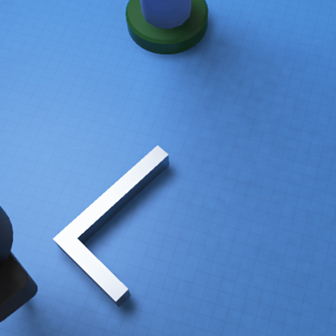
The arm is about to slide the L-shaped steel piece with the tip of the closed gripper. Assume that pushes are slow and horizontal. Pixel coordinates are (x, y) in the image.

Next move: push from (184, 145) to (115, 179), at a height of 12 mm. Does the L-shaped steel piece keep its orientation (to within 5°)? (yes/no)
no
